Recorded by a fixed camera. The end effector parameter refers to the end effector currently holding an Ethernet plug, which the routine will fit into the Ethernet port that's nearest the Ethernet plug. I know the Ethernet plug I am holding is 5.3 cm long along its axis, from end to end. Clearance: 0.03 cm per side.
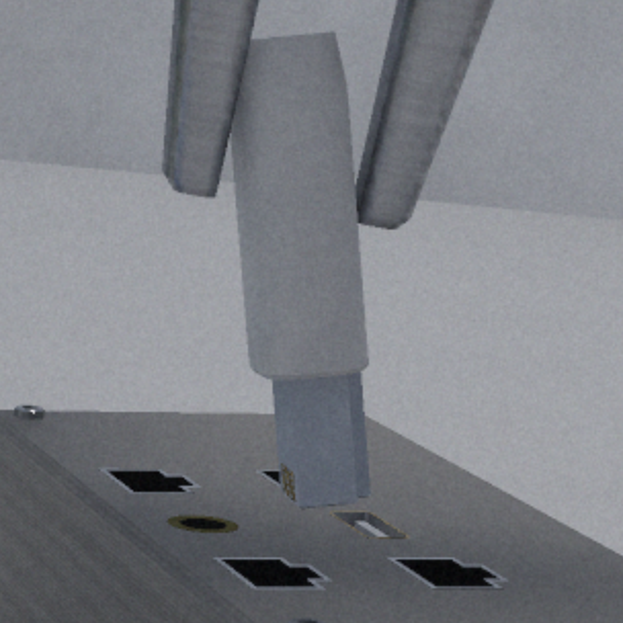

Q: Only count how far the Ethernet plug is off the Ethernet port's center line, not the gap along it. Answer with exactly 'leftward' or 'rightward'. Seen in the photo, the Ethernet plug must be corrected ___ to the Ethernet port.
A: leftward
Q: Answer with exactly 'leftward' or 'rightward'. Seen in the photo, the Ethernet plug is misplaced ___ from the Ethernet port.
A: rightward
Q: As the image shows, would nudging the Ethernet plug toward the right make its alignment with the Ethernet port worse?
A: Yes
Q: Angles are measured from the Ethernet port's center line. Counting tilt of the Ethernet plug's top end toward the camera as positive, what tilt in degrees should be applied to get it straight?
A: 2.8°
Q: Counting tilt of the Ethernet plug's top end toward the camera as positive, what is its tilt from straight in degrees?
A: -2.8°
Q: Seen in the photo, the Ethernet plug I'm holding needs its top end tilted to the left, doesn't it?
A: No
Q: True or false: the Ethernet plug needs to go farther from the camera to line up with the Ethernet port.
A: False
